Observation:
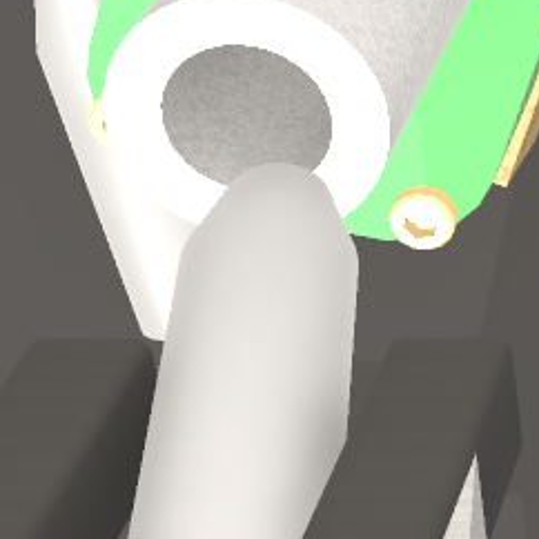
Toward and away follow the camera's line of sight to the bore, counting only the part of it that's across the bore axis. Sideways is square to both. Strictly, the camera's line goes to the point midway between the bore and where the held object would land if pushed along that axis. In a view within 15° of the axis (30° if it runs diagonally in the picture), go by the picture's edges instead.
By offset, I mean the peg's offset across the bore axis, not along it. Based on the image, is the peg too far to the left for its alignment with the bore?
No
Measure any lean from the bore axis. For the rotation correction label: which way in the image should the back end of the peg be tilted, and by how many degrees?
Left, 13°
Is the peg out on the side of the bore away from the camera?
Yes
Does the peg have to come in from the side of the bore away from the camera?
Yes
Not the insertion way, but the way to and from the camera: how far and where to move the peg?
3.6 mm closer to the camera
